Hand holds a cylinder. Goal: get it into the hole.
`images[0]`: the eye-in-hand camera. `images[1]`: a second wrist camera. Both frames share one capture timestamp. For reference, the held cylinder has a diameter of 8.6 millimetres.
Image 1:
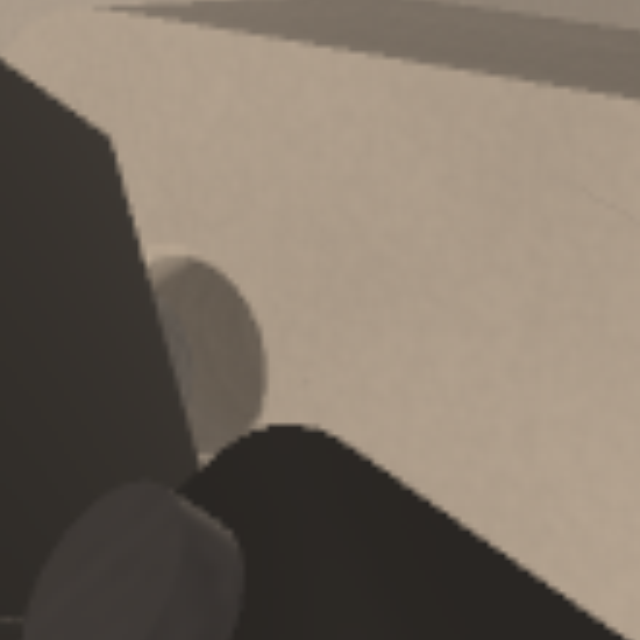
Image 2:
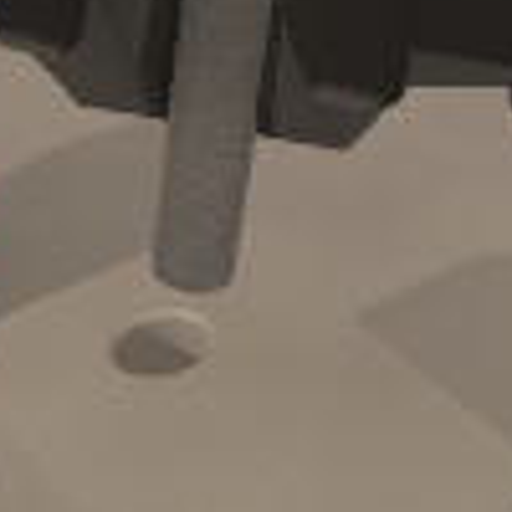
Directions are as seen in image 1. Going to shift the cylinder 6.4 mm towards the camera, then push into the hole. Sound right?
No. That move goes the wrong way. Tilt the cylinder's back end 7.2° down in the image and 12.6° away from the camera, pivoting on its tip. Move the cylinder 6.4 mm away from the camera. Then push it straight in.
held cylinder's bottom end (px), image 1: (115, 369)
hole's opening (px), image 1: (177, 355)
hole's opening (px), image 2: (161, 341)
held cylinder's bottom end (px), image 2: (192, 268)
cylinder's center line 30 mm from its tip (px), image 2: (229, 7)
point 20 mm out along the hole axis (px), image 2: (132, 186)
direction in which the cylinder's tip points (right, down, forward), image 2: [-0.13, 0.83, 0.55]
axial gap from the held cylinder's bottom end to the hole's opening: 11.8 mm
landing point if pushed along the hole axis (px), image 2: (208, 358)
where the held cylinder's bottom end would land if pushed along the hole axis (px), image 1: (268, 338)
